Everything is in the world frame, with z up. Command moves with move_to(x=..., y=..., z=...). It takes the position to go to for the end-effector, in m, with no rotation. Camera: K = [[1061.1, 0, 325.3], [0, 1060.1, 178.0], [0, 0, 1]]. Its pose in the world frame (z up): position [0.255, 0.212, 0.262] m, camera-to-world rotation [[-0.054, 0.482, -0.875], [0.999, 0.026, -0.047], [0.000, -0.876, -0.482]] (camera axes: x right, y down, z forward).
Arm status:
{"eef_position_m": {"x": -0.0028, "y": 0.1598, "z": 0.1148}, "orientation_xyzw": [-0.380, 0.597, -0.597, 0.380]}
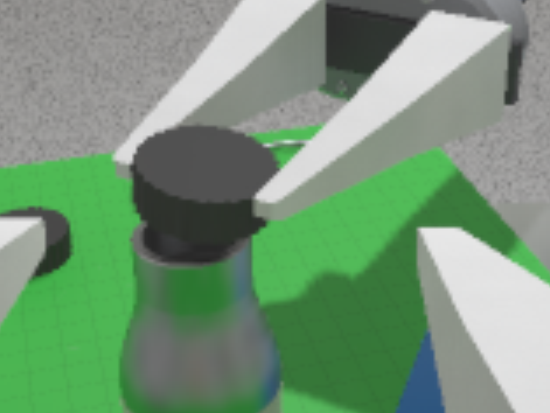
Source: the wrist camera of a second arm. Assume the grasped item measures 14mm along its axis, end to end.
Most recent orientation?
[-0.380, 0.597, -0.597, 0.380]
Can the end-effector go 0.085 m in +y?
move_to(x=-0.0028, y=0.2448, z=0.1148)
